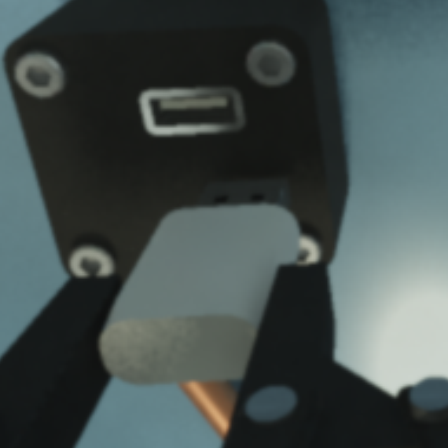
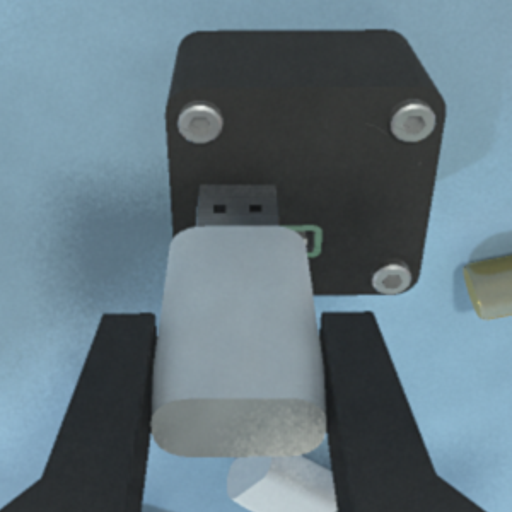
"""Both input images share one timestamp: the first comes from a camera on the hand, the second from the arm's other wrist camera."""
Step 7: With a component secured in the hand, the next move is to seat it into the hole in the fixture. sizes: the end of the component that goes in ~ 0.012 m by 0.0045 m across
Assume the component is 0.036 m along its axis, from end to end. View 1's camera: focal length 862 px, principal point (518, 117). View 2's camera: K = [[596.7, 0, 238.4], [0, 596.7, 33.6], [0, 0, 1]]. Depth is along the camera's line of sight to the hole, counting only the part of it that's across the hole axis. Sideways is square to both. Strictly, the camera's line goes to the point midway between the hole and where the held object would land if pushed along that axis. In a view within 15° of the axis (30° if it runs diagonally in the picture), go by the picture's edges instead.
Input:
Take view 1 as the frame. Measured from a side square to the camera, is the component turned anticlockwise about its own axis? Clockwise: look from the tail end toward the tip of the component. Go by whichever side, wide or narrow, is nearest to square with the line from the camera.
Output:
Yes
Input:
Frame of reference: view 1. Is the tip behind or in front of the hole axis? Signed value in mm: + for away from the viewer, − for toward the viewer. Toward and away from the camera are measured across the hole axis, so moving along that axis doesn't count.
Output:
+7
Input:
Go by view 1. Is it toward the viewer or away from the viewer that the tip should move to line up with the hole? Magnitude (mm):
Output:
7 mm toward
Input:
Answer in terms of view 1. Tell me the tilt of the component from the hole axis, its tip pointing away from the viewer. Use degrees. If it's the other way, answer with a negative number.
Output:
0
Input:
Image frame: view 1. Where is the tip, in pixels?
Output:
(249, 192)
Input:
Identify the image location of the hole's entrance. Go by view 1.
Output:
(193, 111)
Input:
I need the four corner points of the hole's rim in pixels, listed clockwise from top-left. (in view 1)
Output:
(147, 98), (232, 94), (237, 123), (154, 127)
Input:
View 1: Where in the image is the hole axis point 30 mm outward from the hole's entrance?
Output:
(124, 215)
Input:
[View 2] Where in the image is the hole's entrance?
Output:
(278, 241)
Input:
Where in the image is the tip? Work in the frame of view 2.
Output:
(237, 195)
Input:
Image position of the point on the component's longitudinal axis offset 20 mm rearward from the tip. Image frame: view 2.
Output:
(238, 298)
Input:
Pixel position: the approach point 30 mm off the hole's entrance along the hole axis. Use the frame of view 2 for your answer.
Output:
(294, 414)
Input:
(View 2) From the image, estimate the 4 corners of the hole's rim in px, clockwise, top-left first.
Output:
(243, 231), (315, 230), (314, 252), (243, 252)
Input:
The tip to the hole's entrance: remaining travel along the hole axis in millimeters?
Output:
3 mm
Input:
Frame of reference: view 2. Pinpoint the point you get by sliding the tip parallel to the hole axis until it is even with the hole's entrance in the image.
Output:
(237, 182)
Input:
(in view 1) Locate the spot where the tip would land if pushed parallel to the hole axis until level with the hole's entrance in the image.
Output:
(254, 182)
